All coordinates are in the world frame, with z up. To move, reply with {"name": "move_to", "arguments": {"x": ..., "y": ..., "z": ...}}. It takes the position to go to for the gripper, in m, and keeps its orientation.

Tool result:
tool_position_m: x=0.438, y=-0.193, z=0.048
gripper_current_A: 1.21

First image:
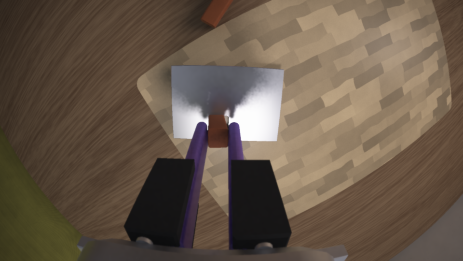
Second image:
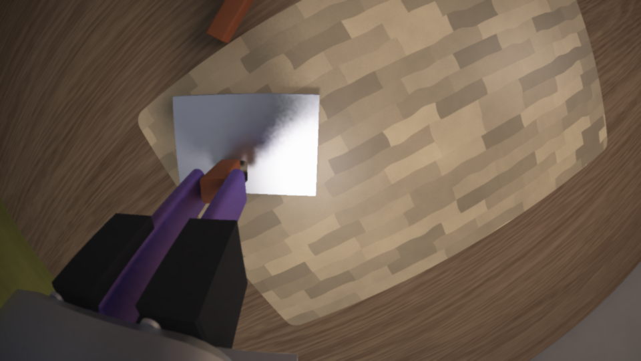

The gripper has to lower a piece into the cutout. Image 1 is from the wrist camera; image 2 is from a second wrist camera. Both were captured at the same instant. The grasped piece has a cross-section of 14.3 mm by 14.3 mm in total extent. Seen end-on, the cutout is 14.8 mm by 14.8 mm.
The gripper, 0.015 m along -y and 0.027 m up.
{"name": "move_to", "arguments": {"x": 0.438, "y": -0.208, "z": 0.075}}
